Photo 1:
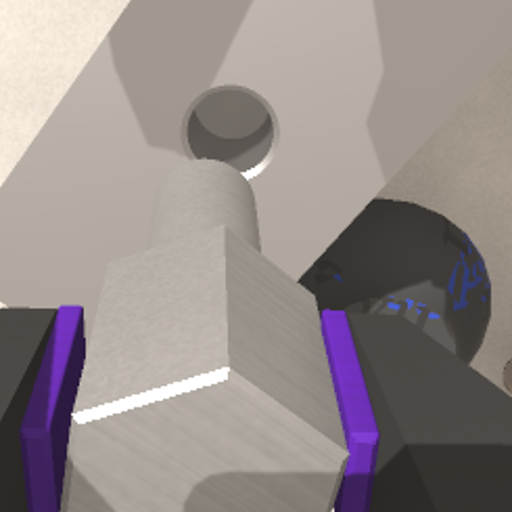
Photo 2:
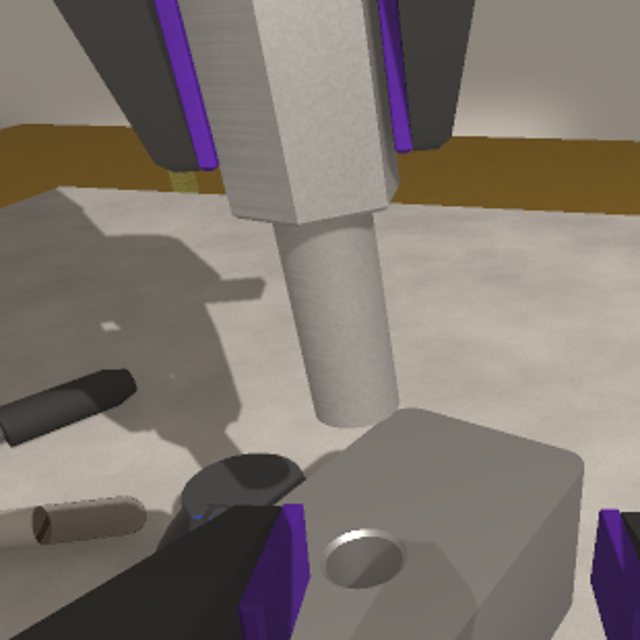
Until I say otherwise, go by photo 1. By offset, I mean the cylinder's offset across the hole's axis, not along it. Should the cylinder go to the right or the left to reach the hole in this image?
The right
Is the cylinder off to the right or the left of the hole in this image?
The left
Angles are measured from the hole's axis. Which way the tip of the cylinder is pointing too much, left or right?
It points too much to the left.
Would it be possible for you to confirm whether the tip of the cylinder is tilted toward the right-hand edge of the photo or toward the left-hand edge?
It is tilted toward the left-hand edge.
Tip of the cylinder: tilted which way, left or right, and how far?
2.2° to the left
